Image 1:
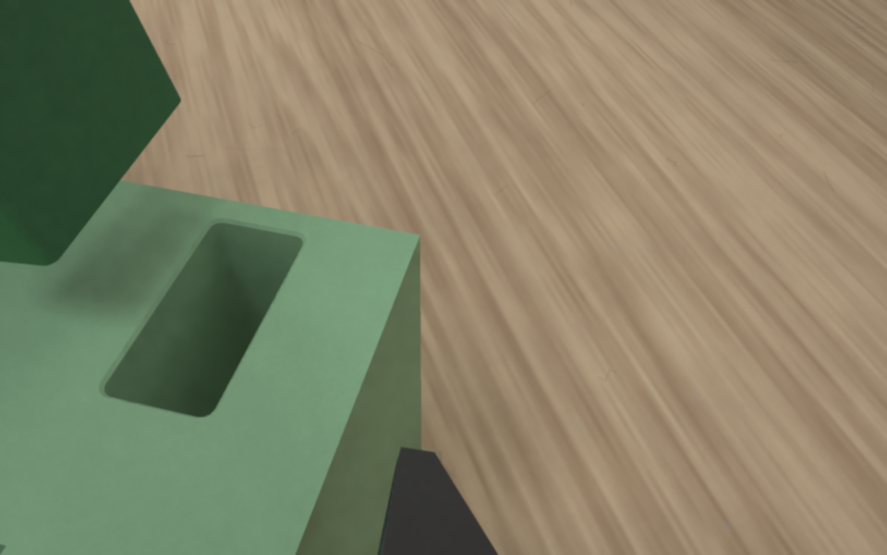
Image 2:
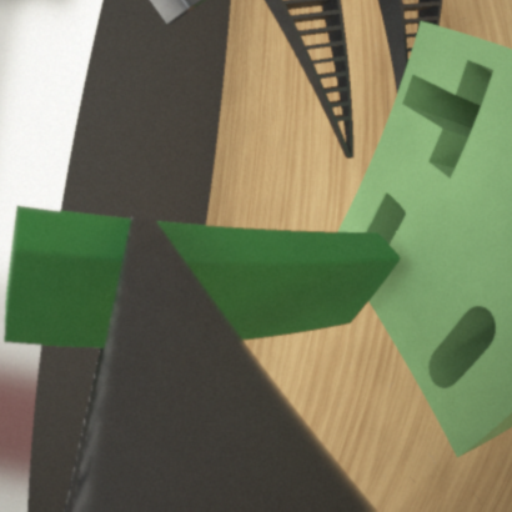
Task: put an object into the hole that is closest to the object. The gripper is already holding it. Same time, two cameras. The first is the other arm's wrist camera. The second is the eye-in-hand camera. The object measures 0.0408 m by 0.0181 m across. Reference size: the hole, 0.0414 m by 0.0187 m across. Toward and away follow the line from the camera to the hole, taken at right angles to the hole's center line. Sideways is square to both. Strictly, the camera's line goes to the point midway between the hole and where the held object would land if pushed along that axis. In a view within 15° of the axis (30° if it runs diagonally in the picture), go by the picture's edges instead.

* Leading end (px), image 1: [80, 171]
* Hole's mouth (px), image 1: [211, 306]
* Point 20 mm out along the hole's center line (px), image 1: [185, 219]
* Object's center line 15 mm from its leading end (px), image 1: [28, 95]
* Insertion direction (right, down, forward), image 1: [-0.01, 0.68, 0.73]
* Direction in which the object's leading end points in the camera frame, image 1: [0.19, 0.66, 0.73]
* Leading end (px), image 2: [363, 279]
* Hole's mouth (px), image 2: [377, 237]
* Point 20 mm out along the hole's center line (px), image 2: [346, 234]
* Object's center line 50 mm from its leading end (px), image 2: [278, 286]
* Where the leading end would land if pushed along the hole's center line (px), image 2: [392, 279]
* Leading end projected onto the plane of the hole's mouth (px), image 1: [113, 251]

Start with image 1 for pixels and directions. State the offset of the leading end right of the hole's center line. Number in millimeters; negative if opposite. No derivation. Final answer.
-12.3

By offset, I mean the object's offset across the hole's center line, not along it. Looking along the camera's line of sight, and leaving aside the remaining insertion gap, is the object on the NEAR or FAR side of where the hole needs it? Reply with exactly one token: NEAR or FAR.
FAR

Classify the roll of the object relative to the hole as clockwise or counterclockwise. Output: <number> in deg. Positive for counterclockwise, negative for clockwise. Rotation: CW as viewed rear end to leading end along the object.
-2

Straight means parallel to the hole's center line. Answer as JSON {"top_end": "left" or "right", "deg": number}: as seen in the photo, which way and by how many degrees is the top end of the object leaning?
{"top_end": "left", "deg": 11}

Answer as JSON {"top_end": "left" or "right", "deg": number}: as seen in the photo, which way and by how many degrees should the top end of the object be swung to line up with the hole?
{"top_end": "right", "deg": 11}

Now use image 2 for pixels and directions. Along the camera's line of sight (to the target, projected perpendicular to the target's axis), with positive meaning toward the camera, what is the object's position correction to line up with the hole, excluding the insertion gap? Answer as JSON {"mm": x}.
{"mm": -13.7}

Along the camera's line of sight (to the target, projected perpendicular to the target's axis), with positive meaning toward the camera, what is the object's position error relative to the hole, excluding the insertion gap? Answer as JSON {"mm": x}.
{"mm": 13.7}
